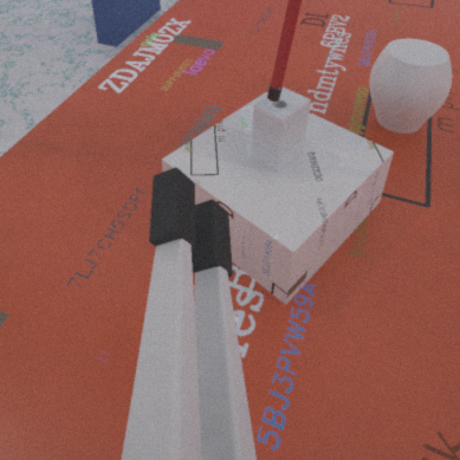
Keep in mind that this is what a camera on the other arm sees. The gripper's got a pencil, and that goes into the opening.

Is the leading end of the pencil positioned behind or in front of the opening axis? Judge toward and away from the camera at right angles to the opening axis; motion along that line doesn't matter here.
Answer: In front

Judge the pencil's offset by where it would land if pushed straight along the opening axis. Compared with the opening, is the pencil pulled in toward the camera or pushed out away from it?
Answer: Pulled in

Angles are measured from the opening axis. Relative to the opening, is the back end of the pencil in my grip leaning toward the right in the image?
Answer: Yes

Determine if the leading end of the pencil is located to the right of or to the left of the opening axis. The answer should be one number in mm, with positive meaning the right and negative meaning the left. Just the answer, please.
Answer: -4.2

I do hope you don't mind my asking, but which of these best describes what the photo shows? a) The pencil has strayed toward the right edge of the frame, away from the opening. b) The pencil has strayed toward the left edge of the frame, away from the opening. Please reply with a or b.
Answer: b
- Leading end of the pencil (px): [273, 98]
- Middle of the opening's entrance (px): [279, 103]
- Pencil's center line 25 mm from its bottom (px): [280, 64]
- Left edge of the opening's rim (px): [272, 102]
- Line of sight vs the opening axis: 56°
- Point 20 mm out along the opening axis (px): [282, 75]
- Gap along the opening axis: 4.5 mm
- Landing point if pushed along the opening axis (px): [272, 105]
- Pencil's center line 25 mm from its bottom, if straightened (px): [276, 62]
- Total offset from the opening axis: 4.8 mm
